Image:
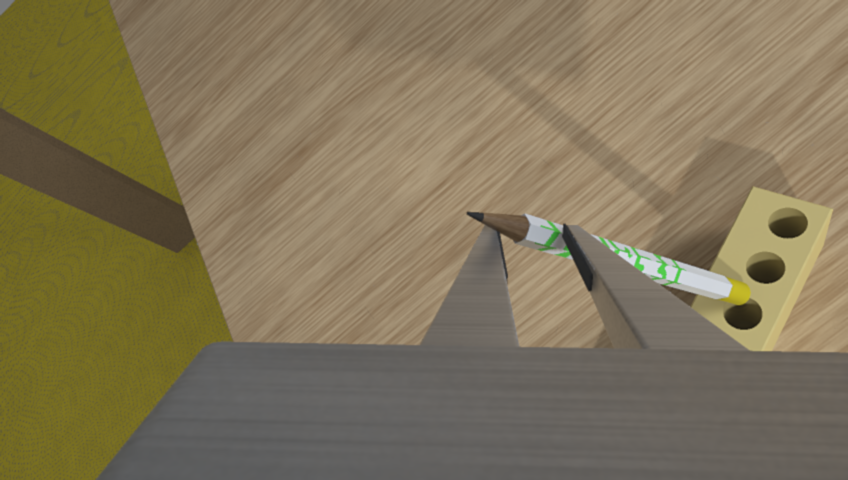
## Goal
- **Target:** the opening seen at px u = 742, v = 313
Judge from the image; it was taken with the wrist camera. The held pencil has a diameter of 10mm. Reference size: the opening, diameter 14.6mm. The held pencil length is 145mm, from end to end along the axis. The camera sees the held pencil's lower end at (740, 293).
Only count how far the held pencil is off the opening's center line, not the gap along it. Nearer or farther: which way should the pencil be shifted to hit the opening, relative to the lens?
Nearer

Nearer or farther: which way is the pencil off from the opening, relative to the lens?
Farther

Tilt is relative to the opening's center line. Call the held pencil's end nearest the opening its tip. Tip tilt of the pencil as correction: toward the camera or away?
As correction, the tip should be tilted 7° toward the camera.

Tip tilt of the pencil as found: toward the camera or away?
As found, the tip is tilted 7° away from the camera.

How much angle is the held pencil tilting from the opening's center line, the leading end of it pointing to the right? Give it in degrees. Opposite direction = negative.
29

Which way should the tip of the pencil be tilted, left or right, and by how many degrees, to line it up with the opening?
Left, 29 degrees

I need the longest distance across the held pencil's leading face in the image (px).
19 px

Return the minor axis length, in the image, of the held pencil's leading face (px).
18 px

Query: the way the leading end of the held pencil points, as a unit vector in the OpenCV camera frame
[0.83, 0.21, 0.51]

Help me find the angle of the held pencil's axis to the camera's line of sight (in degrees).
30 deg

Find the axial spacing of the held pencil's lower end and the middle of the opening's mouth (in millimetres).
2.1 mm

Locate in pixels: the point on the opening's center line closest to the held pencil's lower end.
(742, 311)

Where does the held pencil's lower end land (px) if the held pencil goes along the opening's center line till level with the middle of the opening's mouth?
(740, 295)

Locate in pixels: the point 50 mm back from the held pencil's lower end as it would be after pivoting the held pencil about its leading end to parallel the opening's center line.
(737, 250)
